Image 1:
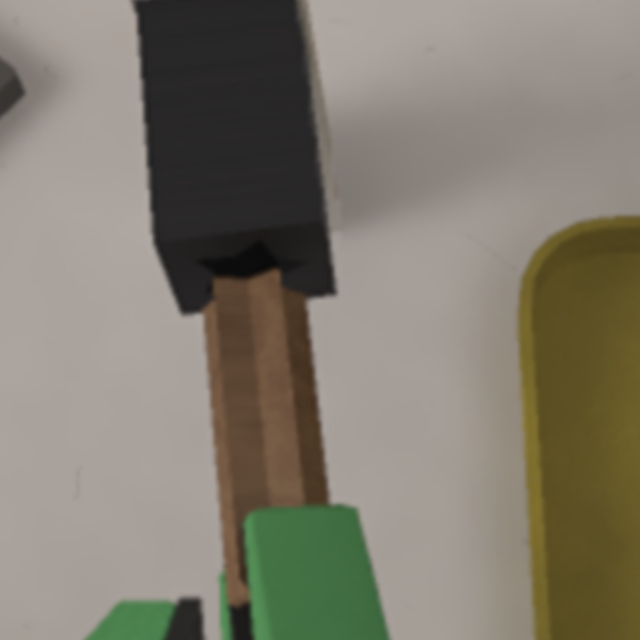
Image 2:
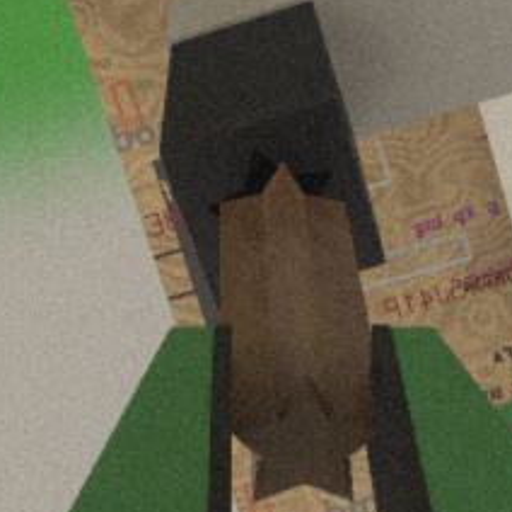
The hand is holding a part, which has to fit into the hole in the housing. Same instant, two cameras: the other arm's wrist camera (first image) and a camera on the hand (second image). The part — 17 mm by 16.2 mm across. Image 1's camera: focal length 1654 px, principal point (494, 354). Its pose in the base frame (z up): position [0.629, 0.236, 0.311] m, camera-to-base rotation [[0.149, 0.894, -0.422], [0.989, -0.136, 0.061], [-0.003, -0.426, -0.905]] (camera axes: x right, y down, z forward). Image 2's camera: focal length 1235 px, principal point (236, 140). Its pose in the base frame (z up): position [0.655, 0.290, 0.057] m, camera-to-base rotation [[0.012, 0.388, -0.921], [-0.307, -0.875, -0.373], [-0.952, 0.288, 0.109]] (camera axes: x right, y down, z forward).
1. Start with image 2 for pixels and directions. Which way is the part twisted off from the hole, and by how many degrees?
Clockwise, 17.9°

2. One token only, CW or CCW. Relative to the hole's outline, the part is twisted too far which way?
CW

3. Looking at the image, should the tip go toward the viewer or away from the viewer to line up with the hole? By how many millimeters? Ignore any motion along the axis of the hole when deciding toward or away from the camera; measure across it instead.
0 mm
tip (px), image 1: (251, 290)
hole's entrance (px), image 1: (249, 270)
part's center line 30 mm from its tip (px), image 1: (268, 460)
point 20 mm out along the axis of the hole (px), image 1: (260, 380)
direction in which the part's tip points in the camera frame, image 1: [-0.15, -0.89, 0.42]
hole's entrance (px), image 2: (275, 209)
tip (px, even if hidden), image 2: (281, 217)
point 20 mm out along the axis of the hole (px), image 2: (281, 278)
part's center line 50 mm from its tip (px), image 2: (304, 438)
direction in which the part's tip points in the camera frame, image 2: [-0.01, -0.39, 0.92]
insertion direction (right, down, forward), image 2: [-0.01, -0.39, 0.92]
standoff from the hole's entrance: 3 mm
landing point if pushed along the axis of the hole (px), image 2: (280, 207)
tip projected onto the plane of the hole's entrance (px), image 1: (249, 272)
